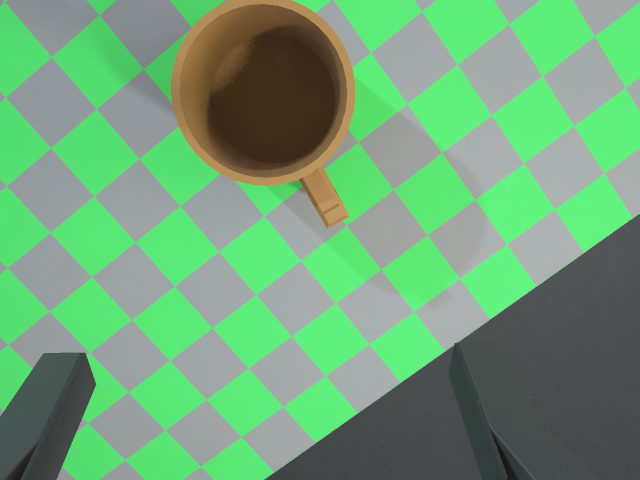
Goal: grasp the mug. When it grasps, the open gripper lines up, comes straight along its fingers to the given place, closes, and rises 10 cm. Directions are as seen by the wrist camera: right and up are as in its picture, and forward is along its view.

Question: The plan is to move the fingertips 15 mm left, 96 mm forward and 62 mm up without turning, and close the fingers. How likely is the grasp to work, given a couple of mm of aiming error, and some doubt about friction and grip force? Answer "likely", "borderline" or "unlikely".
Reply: unlikely
